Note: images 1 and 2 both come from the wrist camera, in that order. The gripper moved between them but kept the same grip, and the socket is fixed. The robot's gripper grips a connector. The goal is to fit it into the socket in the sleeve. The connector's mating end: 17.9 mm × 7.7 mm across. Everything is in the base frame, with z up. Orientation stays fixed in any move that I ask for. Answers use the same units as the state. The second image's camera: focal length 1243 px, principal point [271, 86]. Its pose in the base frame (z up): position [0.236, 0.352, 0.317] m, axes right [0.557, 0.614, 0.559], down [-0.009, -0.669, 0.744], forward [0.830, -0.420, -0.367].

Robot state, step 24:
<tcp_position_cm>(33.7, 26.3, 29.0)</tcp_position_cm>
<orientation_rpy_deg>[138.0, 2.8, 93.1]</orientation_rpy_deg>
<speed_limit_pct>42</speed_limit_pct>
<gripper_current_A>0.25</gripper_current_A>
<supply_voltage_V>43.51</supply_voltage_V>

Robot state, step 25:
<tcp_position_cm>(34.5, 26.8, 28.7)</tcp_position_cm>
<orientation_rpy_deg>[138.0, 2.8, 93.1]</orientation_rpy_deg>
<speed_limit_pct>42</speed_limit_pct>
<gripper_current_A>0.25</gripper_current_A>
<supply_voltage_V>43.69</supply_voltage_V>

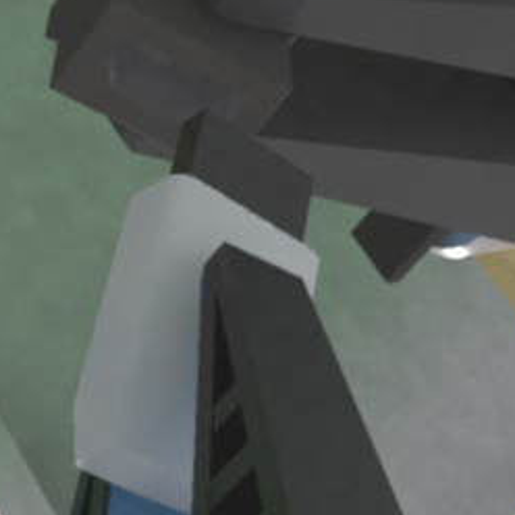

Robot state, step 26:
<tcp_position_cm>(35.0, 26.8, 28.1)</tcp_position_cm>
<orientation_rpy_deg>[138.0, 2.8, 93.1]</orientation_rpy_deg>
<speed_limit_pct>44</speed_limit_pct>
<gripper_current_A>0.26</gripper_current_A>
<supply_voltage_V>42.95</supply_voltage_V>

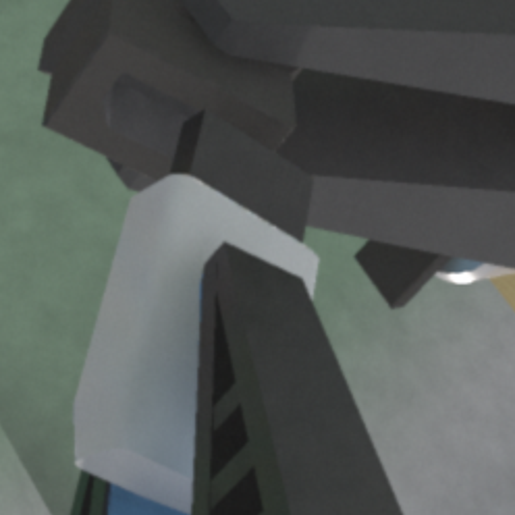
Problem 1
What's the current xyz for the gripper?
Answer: (35.0, 26.8, 28.1)
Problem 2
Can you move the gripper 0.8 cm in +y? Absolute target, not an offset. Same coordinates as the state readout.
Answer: (35.0, 27.6, 28.1)
